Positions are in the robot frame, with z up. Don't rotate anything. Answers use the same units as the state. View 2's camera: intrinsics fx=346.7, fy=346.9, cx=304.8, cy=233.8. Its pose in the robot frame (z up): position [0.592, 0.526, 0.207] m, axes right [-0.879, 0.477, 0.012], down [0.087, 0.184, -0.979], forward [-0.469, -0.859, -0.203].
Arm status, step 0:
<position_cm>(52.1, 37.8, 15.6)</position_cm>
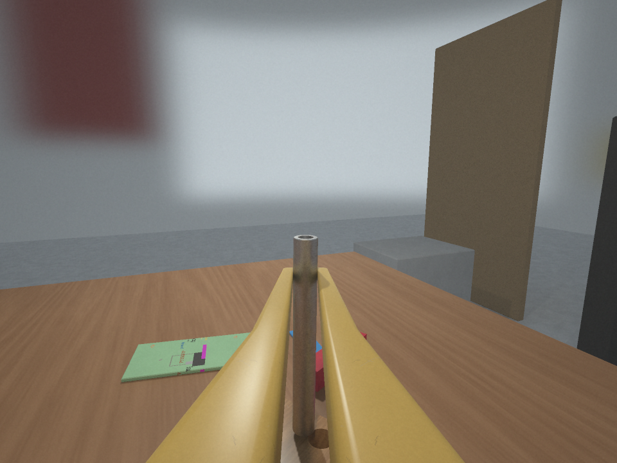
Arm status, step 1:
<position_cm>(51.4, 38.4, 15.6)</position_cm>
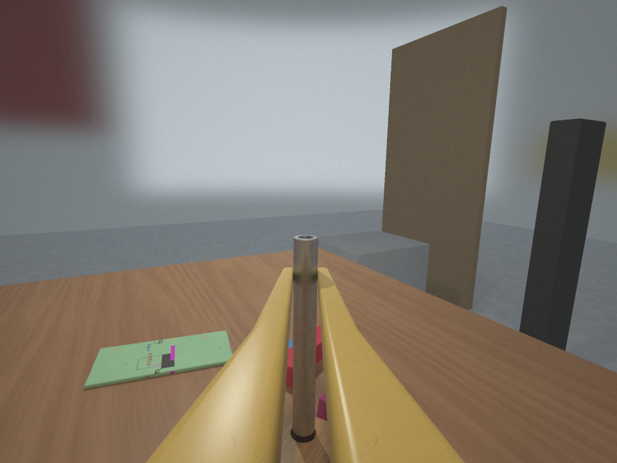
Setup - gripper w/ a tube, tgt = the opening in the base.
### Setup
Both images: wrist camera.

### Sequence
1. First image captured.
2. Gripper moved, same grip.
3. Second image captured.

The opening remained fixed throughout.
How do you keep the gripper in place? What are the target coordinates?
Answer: (51.4, 38.4, 15.6)
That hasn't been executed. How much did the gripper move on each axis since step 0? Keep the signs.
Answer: (-0.7, 0.6, 0.0)
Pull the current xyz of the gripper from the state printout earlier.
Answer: (51.4, 38.4, 15.6)
